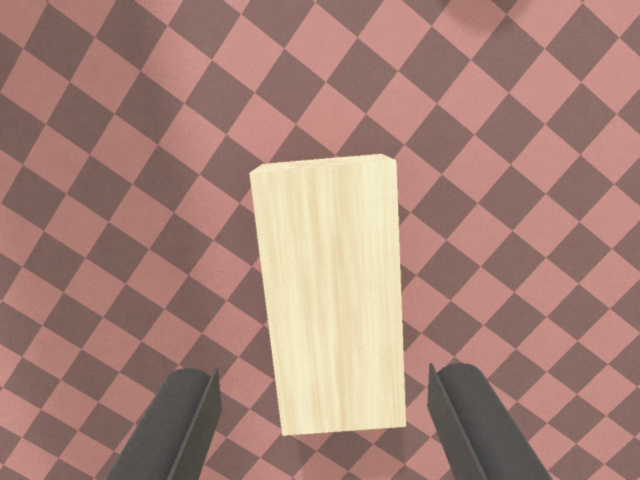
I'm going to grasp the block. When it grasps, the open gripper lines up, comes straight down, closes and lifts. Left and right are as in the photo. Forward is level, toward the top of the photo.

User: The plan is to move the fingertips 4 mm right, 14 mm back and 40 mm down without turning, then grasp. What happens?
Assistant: It's held firmly, and lifts cleanly.

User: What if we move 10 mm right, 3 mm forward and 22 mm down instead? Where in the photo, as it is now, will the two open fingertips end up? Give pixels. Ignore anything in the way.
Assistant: (273, 333) and (445, 329)

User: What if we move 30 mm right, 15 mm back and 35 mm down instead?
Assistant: (343, 365) and (493, 362)

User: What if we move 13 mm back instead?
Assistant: (223, 438) and (424, 434)

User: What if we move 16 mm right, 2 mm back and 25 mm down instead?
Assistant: (296, 343) and (461, 340)

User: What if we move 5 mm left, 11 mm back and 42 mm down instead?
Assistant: (234, 343) and (378, 340)

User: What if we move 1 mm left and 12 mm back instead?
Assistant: (218, 434) and (419, 430)

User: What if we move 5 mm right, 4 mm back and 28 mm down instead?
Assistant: (259, 344) and (420, 341)
